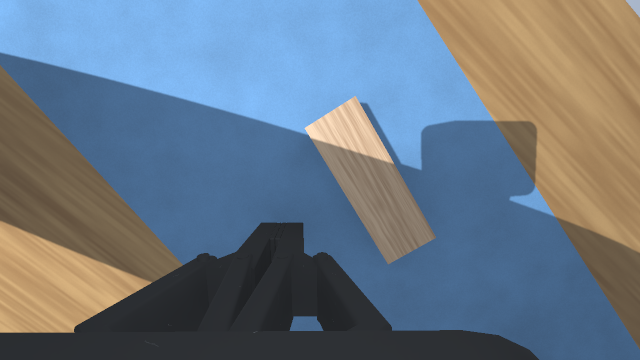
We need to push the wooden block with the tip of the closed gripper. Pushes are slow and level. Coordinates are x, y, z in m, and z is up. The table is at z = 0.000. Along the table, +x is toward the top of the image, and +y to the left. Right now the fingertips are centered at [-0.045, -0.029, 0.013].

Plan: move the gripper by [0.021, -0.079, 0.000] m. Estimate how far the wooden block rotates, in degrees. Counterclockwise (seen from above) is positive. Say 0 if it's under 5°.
49

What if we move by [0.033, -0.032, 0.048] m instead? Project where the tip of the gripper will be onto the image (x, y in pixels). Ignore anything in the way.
[348, 205]
